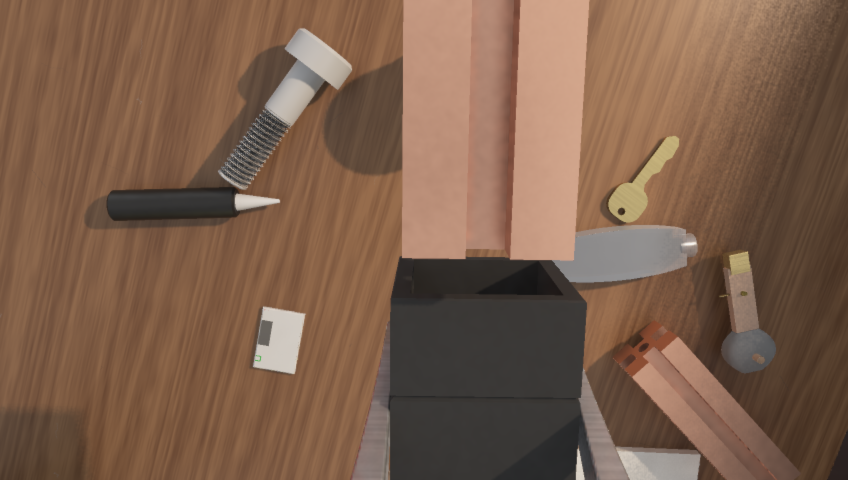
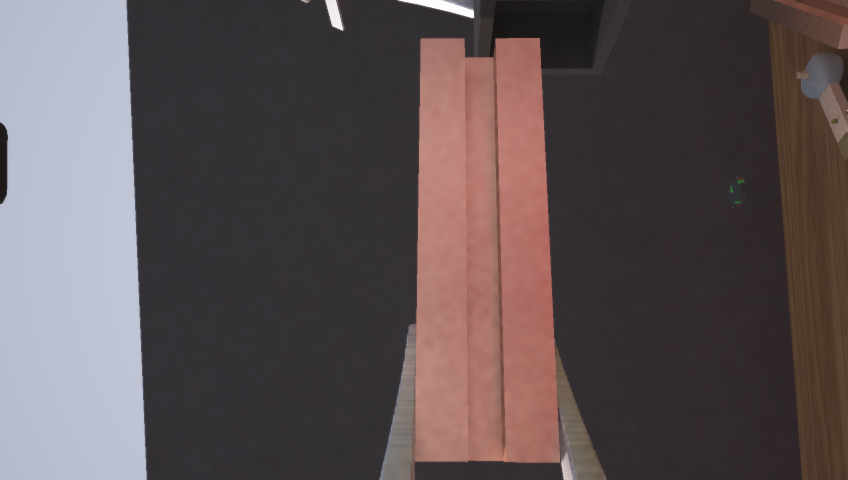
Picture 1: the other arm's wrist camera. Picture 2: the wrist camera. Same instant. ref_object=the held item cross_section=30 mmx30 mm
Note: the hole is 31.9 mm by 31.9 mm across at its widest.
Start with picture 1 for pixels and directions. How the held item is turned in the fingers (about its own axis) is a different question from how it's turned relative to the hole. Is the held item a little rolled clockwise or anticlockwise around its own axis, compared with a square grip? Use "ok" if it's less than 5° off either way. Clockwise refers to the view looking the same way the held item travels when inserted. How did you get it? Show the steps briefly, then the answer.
Across its tip, its midline runs from (405, 241) to (557, 243)
Square in the fingers, that would run from (405, 240) to (557, 243)
So it's rolled about 1° anticlockwise
Answer: ok
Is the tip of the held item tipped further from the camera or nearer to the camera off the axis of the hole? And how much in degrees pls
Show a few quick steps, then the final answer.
If it were straight, the held item would be seen about 79° from end-on
It's seen about 79° from end-on
Its tail end leans 79 - 79 = 0°
Answer: 0°
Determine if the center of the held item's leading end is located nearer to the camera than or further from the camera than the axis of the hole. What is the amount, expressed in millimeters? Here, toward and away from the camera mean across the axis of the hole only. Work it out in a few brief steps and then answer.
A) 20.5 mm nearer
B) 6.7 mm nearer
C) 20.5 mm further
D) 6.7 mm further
Picture 1: tip at (481, 242), hole at (481, 275)
Picture 2: tip at (477, 71), hole at (548, 37)
Let g be the gap along the axis, d the offset away from picture 1's camera, and s the offset to the right in picture 1
s ≈ -0.2 mm
In picture 1 it looks 6.5 mm out along the axis: 0.97 g + 0.25 d = 6.5
In picture 2 it looks -19.6 mm across the axis (right is positive): 0.96 d - 0.26 s = -19.6
Solving: g = 12.0 mm, d = -20.5 mm
Answer: A
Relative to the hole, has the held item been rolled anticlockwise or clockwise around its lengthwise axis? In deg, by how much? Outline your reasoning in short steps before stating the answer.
Across its tip, its midline runs from (405, 241) to (557, 243)
Matched to the hole, that would run from (405, 241) to (557, 243)
So it's rolled about 0°
Answer: 0°
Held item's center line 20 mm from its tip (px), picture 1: (484, 139)
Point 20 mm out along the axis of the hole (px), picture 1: (483, 189)
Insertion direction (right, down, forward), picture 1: [-0.01, 0.98, 0.20]
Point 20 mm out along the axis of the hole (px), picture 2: (551, 100)
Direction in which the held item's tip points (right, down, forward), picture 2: [0.01, -0.96, 0.29]
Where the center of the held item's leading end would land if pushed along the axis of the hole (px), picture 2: (476, 33)
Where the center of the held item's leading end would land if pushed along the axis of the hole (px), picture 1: (479, 300)
